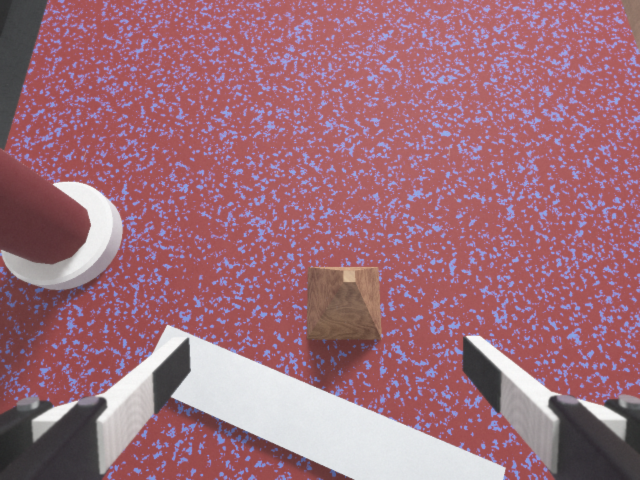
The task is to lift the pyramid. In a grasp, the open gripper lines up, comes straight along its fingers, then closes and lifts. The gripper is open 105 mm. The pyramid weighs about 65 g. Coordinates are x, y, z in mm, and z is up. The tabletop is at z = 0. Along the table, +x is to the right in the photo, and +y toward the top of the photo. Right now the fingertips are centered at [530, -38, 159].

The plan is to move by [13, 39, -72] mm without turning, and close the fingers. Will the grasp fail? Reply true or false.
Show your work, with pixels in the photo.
Open fingertips: [258, 293] and [438, 292]
Their height above the table: 88 mm
Way in: clear.
Between the pads: nothing. They close 7 mm short of it.
Answer: true

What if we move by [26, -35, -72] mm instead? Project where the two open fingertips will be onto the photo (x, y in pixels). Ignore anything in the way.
[276, 432] and [476, 431]

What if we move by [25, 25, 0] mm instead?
[257, 290] and [516, 288]

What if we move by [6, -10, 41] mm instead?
[161, 381] and [534, 379]

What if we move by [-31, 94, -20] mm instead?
[162, 166] and [367, 164]
